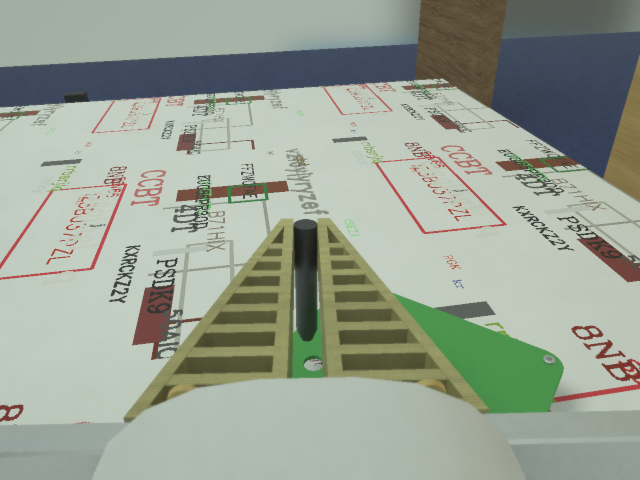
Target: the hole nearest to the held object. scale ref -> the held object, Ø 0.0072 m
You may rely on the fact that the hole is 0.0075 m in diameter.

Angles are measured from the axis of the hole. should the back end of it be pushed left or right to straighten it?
left

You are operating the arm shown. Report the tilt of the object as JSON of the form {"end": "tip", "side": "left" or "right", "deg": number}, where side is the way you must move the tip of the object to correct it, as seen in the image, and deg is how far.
{"end": "tip", "side": "right", "deg": 2}

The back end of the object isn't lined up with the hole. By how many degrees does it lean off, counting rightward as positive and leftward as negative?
+2°

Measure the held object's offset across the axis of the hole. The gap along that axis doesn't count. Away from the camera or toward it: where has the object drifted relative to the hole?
Toward it

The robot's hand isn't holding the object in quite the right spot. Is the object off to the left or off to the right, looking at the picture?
It's off to the left.

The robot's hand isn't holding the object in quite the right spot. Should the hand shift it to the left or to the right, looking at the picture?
It should shift it to the right.

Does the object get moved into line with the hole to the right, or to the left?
right

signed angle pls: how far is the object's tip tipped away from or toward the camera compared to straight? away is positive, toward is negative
-3°

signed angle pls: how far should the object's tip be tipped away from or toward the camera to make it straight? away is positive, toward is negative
+3°
